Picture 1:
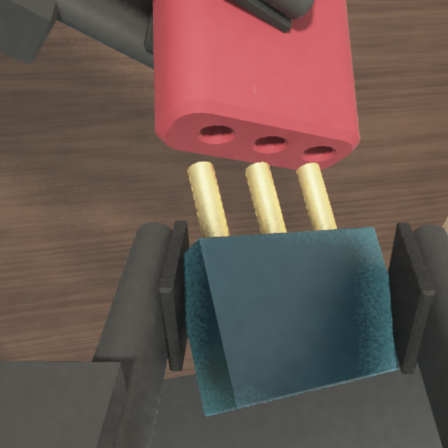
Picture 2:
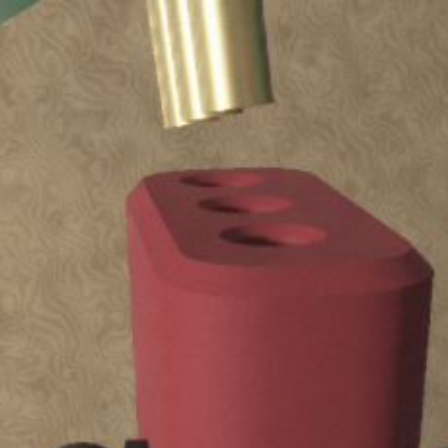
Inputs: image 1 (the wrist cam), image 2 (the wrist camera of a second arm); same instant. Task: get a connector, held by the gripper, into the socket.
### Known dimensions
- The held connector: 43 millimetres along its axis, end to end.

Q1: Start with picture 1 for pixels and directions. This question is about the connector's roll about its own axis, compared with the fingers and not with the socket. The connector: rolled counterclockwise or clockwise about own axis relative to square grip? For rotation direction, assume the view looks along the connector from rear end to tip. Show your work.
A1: Across its tip, its midline runs from [189, 167] to [316, 168]
Square in the fingers, that would run from [185, 184] to [327, 152]
So it's rolled about 28° clockwise
=> Clockwise
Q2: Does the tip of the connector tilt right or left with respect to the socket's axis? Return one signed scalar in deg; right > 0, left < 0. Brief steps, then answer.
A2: Tip at [257, 168]
30 mm back along its center line: [295, 317]
If it were straight, that would be at [266, 322]
The difference has a component of 29.8 px right
At about 5.51 px/mm, that's 29.8 / 5.51 = 5.4 mm
Its rear end leans asin(5.4 / 30) = 10° that way, so its tip points left
=> -10
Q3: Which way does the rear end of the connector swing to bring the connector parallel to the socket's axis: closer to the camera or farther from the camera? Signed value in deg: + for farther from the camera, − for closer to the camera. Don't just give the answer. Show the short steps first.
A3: If it were straight, the connector would be seen about 67° from end-on
It's seen about 66° from end-on
Its rear end leans 67 - 66 = 1° closer to the camera, so its tip points farther from the camera
=> 1
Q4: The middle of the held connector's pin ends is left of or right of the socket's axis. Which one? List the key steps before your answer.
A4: Tip at [257, 168], socket at [270, 145]
Gap along the axis ≈ 7.2 mm
Pushed straight in, it lands at [255, 133]
Its miss has a component of 14.3 px left
Scale that way ≈ 4.98 px/mm
Offset = 14.3 / 4.98 = 2.9 mm
=> Left
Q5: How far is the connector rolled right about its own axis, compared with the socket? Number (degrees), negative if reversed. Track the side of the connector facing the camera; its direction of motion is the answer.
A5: 0
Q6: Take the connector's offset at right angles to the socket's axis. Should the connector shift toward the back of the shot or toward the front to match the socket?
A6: Toward the back
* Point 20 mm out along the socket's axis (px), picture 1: [276, 238]
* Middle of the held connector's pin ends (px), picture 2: [212, 117]
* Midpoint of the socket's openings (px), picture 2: [244, 203]
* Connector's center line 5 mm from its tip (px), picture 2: [202, 43]
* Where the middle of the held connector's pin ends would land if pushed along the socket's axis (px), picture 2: [213, 218]
